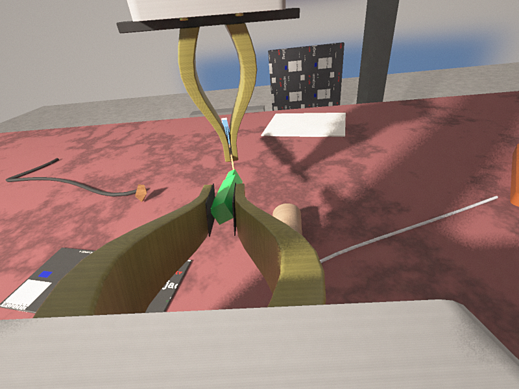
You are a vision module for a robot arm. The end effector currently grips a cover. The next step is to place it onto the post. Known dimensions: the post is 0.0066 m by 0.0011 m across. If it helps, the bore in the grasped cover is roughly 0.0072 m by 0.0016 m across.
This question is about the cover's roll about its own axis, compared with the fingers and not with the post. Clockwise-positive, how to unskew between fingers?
+28°
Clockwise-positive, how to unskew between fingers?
+28°
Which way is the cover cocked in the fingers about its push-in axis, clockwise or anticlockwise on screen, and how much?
anticlockwise, 28°
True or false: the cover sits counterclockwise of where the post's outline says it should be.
True.
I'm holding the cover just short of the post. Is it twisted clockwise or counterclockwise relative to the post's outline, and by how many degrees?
Counterclockwise, 24 degrees.
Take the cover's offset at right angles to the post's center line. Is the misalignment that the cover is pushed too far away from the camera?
No
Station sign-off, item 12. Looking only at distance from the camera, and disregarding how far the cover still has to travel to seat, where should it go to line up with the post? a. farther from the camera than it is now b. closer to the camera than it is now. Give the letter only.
a
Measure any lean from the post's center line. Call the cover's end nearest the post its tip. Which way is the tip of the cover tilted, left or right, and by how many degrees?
Right, 10 degrees
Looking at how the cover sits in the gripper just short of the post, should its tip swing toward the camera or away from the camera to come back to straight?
Its tip should swing 8° toward the camera.
